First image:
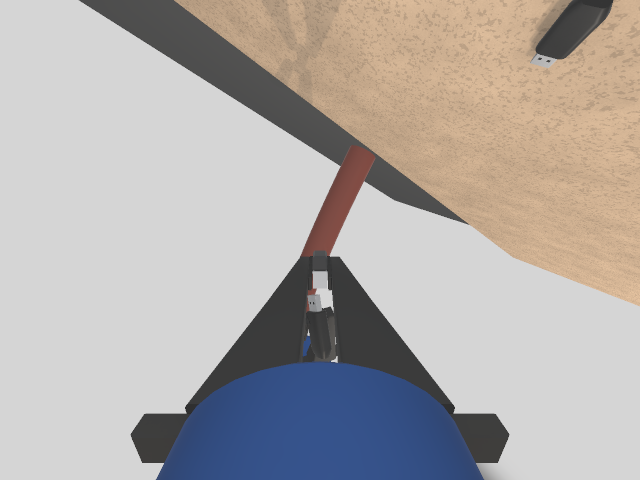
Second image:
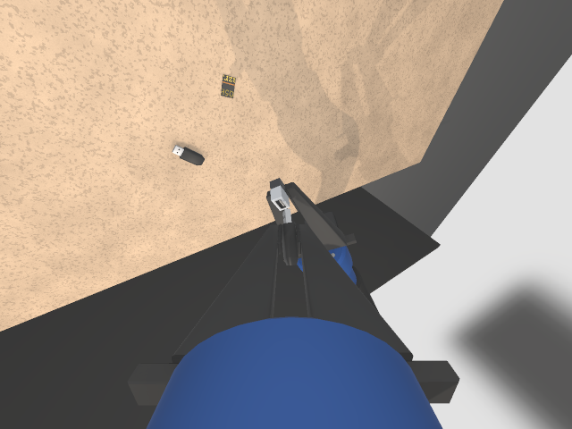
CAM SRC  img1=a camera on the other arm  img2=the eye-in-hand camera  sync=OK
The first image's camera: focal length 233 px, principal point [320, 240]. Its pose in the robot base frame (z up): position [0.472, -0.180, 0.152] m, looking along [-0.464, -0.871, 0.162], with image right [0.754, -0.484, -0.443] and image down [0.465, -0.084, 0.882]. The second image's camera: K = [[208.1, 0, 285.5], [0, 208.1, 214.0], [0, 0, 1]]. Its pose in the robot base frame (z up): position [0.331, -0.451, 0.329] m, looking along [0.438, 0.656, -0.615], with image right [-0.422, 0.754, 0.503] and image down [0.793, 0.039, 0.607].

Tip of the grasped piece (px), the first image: [313, 294]
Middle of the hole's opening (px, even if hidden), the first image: [320, 283]
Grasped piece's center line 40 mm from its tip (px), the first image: [321, 349]
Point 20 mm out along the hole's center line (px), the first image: [320, 308]
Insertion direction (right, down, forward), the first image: [0.00, -0.98, -0.21]
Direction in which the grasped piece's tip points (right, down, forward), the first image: [-0.15, -0.98, 0.14]
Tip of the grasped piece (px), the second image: [286, 210]
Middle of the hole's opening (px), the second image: [280, 204]
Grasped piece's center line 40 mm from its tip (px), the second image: [291, 259]
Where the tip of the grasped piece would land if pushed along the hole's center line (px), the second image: [285, 201]
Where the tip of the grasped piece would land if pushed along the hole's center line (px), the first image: [313, 283]

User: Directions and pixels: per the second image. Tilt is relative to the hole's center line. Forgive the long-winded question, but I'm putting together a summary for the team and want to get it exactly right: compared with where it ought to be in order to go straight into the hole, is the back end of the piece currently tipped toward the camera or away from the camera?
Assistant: Away

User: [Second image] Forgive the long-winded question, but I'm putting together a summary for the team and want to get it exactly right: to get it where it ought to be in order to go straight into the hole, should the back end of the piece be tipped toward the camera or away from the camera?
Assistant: Toward

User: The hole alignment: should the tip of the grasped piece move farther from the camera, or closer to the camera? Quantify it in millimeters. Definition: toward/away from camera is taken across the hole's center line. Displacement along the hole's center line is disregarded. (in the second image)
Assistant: Farther, 3.3 mm

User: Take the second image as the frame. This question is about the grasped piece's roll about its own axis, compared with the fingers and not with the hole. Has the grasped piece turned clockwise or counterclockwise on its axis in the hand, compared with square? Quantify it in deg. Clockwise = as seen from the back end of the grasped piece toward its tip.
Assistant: Hard to tell from this view: probably between 20° clockwise and 9° counterclockwise. I'd look again from closer, or from another side.

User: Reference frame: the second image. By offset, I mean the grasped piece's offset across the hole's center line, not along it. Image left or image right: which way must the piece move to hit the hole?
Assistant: Image left

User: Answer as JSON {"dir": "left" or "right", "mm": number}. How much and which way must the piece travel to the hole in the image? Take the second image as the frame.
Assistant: {"dir": "left", "mm": 4.1}

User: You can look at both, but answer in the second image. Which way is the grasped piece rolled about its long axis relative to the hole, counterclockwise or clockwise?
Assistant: Clockwise

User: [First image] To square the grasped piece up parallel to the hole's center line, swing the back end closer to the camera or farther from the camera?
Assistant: Farther
